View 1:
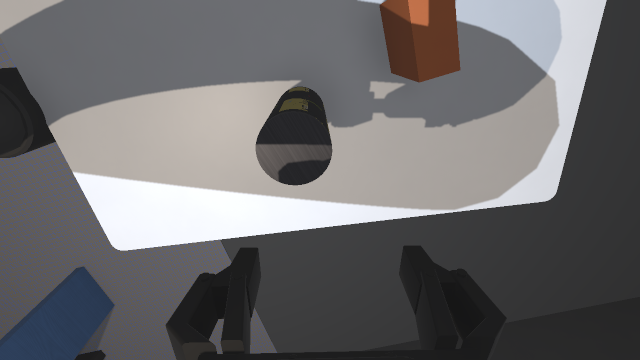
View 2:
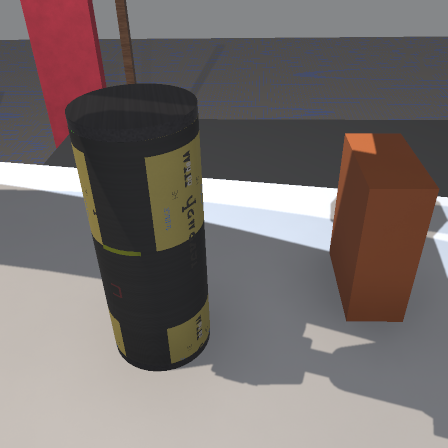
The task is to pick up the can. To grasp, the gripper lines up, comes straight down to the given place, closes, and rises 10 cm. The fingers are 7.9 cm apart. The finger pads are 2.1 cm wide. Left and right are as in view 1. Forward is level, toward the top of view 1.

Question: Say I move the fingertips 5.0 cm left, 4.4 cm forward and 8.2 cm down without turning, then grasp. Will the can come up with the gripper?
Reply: No.

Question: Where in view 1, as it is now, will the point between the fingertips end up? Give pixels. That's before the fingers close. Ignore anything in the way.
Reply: [258, 142]

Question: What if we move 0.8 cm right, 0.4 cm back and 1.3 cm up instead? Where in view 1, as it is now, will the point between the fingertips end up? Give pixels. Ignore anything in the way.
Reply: [347, 285]

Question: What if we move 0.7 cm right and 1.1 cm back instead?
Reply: [343, 275]

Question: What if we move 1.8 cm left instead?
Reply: [299, 262]

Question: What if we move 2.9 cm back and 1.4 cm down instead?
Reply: [328, 283]

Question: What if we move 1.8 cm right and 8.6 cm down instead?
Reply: [346, 190]

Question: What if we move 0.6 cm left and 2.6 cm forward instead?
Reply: [319, 222]

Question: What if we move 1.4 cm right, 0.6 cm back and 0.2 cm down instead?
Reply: [354, 266]

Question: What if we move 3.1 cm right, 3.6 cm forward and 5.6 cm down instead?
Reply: [371, 164]
